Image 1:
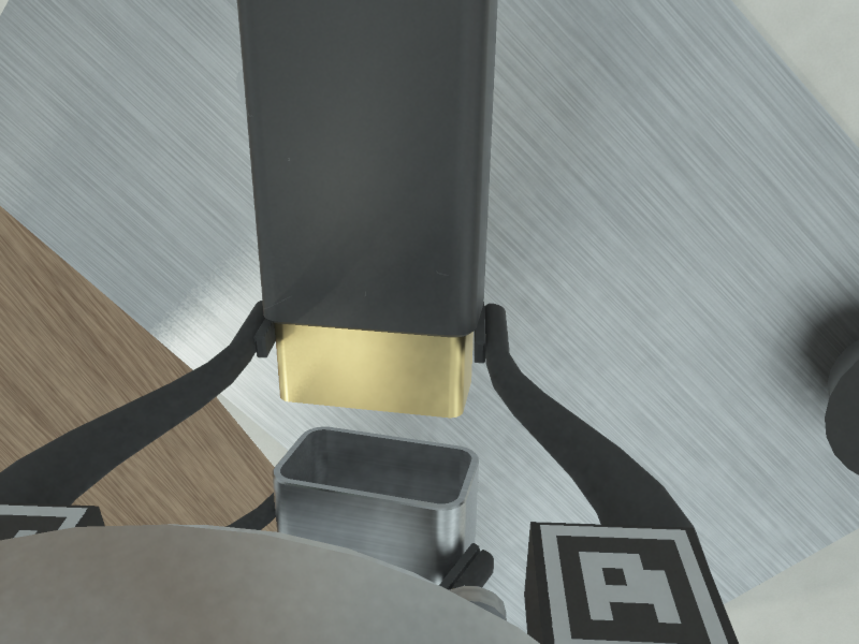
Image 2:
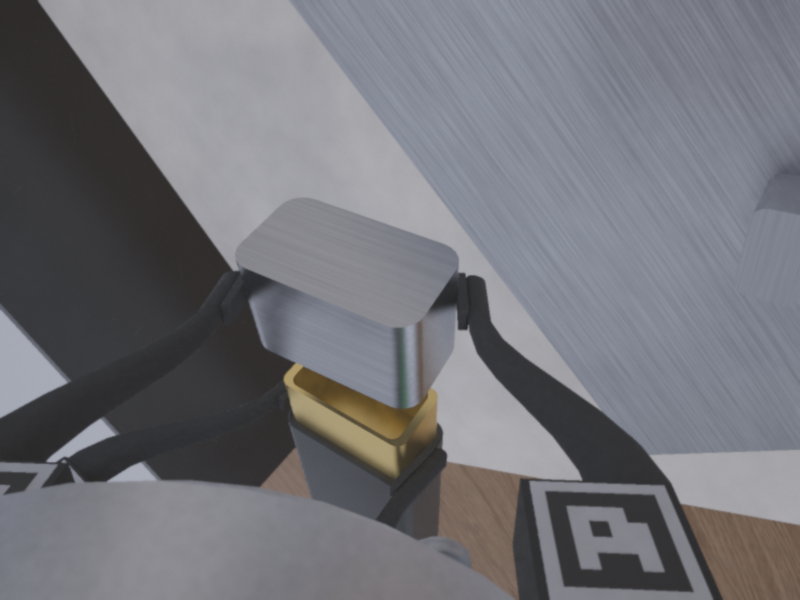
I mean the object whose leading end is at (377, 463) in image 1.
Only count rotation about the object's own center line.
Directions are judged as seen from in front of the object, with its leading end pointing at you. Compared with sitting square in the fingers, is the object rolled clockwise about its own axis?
No
